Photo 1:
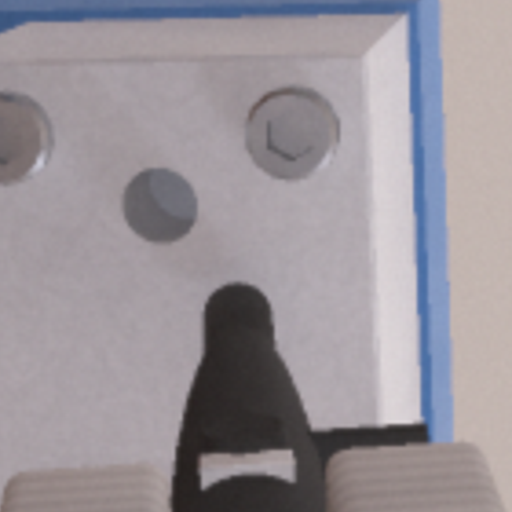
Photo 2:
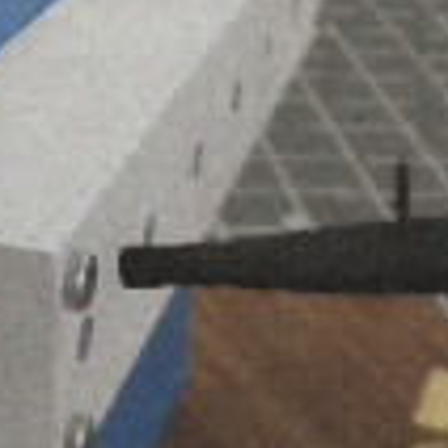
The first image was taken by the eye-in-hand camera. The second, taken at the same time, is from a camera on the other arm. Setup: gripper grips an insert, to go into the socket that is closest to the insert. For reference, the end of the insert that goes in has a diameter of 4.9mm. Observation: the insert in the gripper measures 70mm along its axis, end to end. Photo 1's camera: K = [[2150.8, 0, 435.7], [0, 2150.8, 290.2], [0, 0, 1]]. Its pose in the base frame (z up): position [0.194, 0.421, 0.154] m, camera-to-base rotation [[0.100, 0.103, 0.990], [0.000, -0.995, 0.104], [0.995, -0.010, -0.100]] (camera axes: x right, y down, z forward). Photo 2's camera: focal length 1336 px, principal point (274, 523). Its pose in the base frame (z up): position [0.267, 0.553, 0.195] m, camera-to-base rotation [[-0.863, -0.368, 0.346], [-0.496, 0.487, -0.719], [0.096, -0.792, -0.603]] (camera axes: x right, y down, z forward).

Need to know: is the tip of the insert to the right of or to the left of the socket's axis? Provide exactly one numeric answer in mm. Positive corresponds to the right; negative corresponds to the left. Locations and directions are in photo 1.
6
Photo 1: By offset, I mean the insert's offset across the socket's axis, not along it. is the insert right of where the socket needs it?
yes
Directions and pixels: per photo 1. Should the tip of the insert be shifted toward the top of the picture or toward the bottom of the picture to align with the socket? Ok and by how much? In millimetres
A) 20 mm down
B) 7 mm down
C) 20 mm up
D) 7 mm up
D
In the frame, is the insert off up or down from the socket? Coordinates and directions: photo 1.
down
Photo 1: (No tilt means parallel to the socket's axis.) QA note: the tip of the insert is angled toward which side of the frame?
Left
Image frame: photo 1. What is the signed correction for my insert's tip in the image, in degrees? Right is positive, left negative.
11°
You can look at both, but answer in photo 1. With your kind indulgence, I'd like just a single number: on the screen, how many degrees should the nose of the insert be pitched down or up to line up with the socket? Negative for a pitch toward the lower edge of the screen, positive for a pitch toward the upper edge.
-2°
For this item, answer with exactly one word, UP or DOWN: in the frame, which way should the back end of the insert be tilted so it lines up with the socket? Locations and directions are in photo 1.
UP
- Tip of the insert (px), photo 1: (237, 314)
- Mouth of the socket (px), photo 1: (160, 205)
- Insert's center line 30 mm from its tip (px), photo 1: (246, 458)
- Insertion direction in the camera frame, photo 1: [0.09, -0.23, 0.97]
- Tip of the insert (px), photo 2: (124, 267)
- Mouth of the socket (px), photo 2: (85, 337)
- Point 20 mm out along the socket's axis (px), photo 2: (256, 368)
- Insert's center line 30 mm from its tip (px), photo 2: (382, 258)
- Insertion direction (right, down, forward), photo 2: [-0.98, -0.19, 0.09]
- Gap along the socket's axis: 2 mm
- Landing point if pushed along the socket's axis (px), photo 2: (105, 264)
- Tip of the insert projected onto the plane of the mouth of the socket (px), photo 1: (243, 306)
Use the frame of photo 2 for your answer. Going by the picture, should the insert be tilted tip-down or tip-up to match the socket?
tip-up
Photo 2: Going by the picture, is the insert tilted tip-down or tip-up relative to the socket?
tip-down
